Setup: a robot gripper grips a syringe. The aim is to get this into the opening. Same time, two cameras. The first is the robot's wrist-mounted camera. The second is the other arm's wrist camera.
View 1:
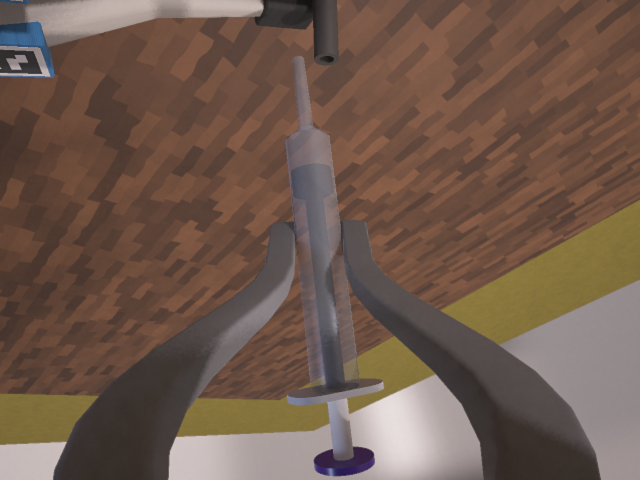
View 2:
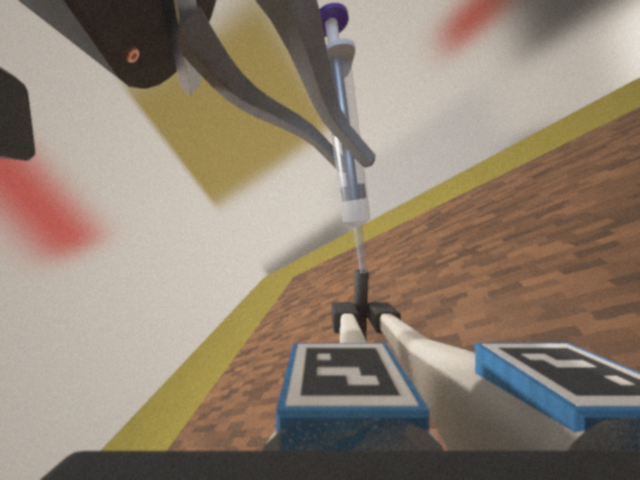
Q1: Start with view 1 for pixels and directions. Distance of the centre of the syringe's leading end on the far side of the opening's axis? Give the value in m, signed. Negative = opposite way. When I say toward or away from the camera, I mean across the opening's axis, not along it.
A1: -0.0048

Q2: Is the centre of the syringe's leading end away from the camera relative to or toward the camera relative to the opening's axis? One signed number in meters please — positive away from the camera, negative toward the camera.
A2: -0.0048

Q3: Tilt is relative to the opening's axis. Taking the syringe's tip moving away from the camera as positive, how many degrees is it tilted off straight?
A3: 8°

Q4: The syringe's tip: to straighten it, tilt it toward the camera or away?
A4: Toward, by 8°.

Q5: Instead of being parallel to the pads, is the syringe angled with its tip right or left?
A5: Left

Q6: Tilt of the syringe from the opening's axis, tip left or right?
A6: Left

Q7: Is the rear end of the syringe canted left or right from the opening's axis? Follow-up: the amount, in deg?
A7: 5 degrees right
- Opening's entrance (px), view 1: [326, 59]
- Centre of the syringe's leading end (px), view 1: [298, 59]
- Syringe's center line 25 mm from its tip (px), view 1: [308, 146]
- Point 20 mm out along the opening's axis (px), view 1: [328, 129]
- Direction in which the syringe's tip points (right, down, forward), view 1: [-0.11, -0.98, 0.18]
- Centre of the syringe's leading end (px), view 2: [363, 272]
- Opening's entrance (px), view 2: [361, 270]
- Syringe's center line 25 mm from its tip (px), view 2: [356, 216]
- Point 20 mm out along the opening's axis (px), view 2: [363, 229]
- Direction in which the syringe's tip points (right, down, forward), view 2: [0.15, 0.98, 0.13]
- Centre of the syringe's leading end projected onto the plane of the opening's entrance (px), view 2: [363, 276]
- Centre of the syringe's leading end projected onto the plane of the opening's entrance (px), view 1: [298, 51]

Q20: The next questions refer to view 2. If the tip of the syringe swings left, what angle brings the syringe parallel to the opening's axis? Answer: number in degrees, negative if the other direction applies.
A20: 9

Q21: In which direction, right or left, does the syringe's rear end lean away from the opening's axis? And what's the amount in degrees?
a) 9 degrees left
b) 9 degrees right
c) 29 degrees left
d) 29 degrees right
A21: a
